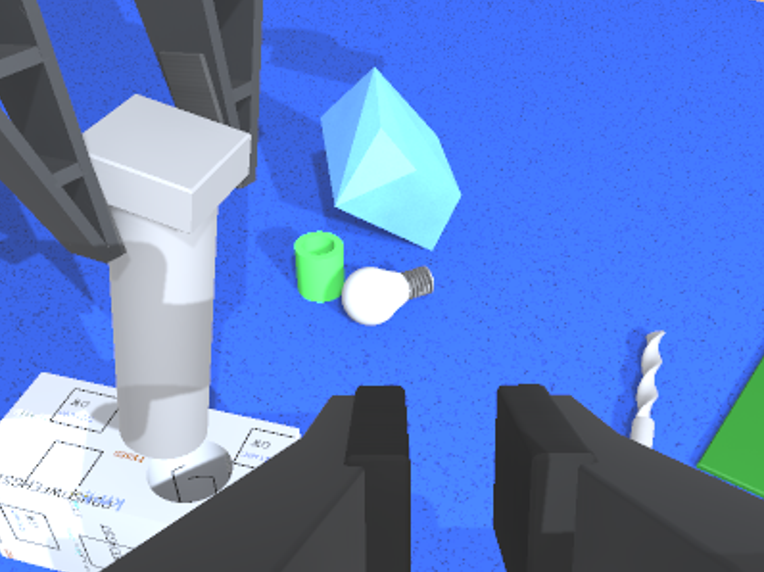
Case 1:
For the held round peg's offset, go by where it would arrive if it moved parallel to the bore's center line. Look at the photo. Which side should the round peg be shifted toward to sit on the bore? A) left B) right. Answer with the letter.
B
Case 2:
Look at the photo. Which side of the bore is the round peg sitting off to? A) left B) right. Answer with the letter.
A
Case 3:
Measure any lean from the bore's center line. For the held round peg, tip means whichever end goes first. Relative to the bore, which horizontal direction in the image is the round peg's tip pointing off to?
Left
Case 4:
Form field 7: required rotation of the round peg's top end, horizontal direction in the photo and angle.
Left, 9°
